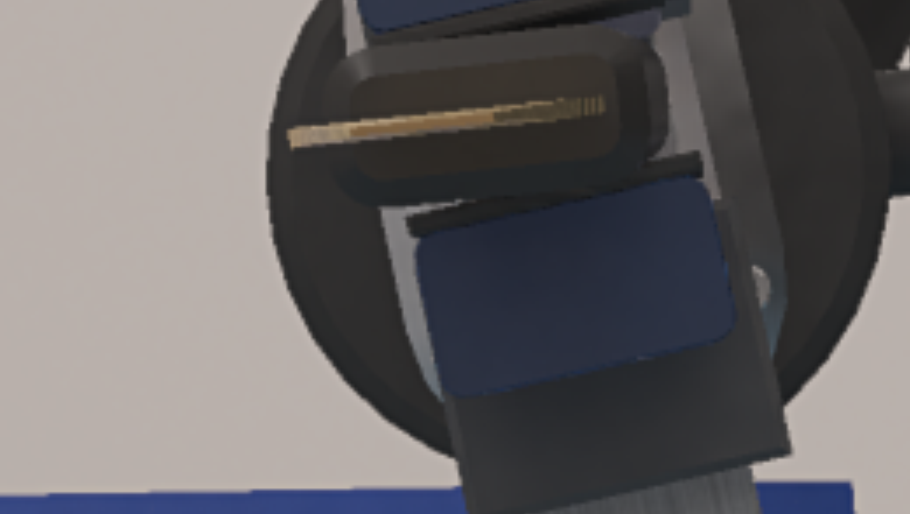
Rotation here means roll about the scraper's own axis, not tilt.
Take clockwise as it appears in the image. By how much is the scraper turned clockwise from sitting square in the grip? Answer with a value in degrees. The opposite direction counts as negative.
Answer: 7
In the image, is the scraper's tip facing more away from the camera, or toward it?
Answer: Toward
